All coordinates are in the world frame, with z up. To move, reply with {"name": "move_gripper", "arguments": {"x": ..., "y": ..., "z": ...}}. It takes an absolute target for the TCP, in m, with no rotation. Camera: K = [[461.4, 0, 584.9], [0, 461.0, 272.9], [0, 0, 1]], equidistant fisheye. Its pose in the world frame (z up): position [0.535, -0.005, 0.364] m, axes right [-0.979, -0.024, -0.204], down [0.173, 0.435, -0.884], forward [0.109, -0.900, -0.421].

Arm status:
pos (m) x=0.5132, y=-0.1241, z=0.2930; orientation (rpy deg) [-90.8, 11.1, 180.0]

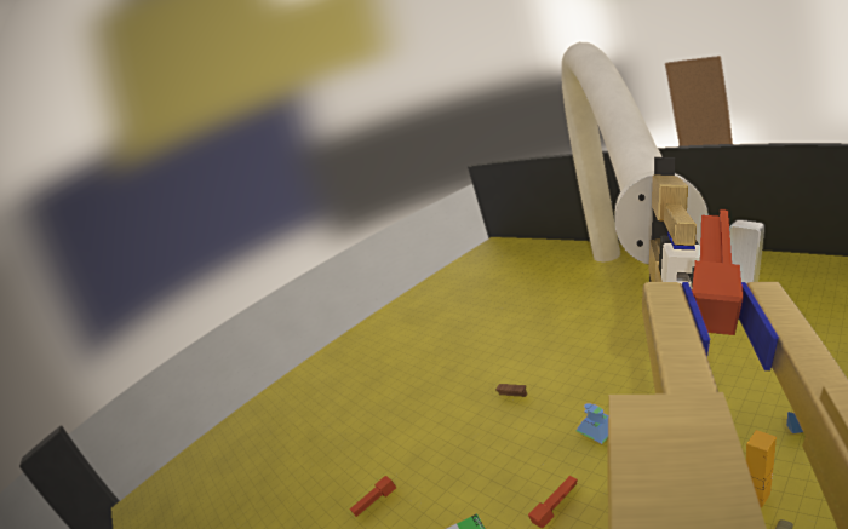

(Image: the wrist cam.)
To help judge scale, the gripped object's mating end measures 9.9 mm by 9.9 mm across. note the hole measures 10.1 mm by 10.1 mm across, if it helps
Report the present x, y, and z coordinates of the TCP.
x=0.5132, y=-0.1241, z=0.2930

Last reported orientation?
[-90.8, 11.1, 180.0]
